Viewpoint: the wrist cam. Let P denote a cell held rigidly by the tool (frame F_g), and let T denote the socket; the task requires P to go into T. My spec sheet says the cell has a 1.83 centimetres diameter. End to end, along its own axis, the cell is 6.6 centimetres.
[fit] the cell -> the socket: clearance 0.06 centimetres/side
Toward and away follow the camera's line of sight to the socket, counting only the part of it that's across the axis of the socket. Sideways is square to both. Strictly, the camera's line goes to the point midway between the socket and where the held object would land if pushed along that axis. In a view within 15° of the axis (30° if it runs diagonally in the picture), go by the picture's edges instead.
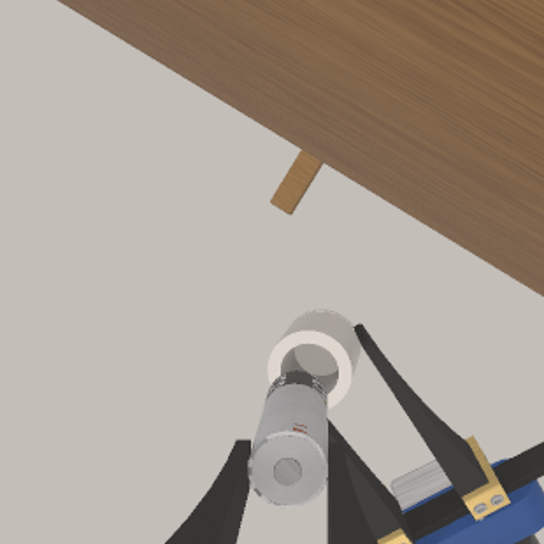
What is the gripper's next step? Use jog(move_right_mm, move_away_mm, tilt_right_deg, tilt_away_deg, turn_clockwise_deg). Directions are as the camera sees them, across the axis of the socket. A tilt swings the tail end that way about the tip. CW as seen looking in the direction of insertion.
jog(-0.5, -1.8, -5, 8, 0)
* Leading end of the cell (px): [297, 399]
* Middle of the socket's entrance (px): [309, 372]
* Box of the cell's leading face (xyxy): [267, 370, 327, 428]
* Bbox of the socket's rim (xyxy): [280, 343, 338, 399]
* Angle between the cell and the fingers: 0°
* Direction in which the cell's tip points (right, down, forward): [0.03, -0.21, 0.98]
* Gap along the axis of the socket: 23 mm
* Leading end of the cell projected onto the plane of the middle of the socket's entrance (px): [308, 377]
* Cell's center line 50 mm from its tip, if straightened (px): [263, 466]
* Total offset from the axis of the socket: 2 mm
